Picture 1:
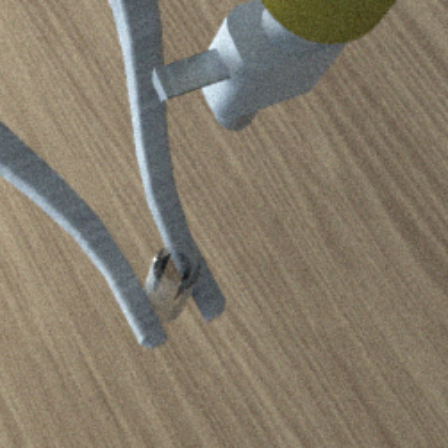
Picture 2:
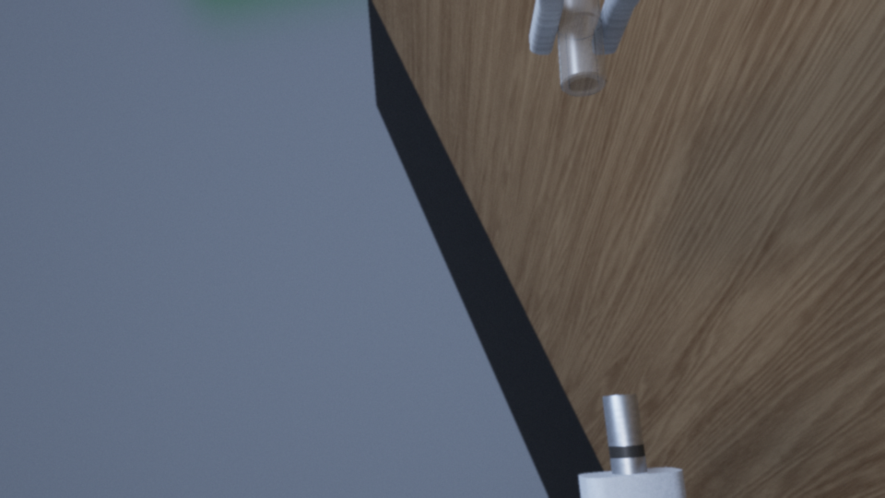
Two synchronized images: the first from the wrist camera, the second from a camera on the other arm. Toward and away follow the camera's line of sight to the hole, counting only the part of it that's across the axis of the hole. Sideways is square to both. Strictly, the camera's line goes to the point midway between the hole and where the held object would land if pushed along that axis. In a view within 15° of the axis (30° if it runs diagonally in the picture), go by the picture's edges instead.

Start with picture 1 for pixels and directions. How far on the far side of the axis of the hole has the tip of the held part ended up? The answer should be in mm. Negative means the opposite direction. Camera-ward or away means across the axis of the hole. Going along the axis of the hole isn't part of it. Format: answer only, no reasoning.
3
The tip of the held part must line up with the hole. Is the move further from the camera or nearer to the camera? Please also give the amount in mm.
3 mm nearer
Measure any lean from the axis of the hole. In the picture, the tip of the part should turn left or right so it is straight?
right
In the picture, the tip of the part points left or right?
left
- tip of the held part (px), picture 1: (232, 113)
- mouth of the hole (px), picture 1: (176, 267)
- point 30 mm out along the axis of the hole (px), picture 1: (198, 212)
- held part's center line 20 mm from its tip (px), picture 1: (271, 54)
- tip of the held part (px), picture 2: (619, 395)
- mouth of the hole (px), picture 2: (583, 85)
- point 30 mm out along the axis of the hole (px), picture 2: (594, 218)
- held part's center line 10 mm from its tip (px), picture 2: (627, 454)
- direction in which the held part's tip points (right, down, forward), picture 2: [-0.07, -0.97, 0.25]
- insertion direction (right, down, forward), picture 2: [-0.01, -0.95, 0.32]
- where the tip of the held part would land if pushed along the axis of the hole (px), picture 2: (593, 79)
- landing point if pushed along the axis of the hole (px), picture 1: (177, 253)
